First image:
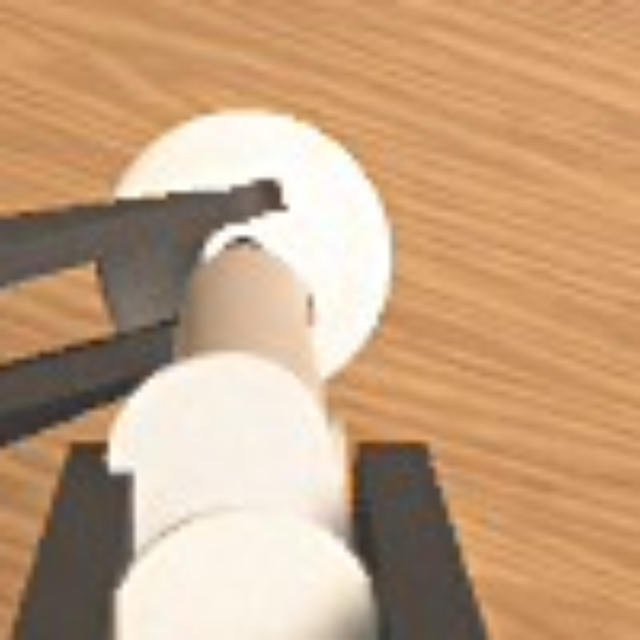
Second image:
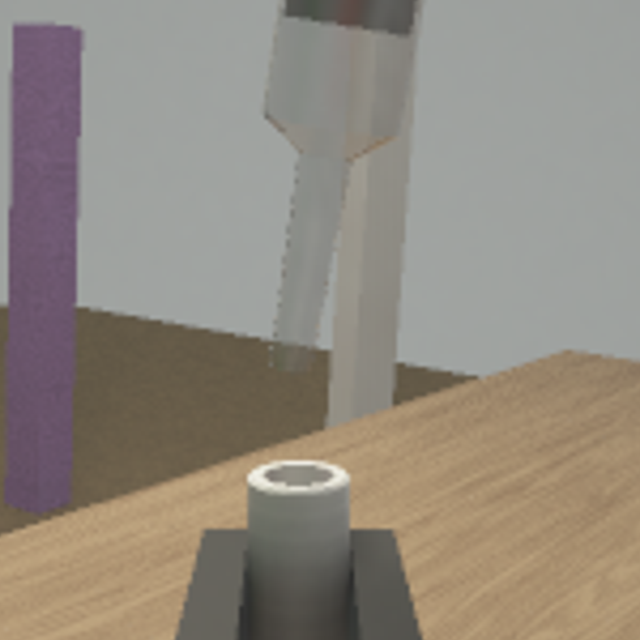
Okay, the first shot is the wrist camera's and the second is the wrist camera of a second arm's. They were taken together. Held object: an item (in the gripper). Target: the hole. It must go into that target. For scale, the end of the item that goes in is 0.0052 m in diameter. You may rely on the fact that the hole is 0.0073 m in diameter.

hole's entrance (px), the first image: (242, 266)
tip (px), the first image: (244, 261)
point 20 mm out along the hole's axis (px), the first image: (242, 272)
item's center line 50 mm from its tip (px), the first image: (244, 373)
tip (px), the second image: (290, 366)
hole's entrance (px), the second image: (298, 474)
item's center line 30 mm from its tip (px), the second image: (341, 62)
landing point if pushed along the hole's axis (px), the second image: (290, 473)
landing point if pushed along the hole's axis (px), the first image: (244, 258)

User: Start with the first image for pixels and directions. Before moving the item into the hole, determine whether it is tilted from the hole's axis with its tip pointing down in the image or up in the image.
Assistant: up

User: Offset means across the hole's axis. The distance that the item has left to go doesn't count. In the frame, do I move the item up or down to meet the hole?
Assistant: down

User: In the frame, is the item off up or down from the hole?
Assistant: up
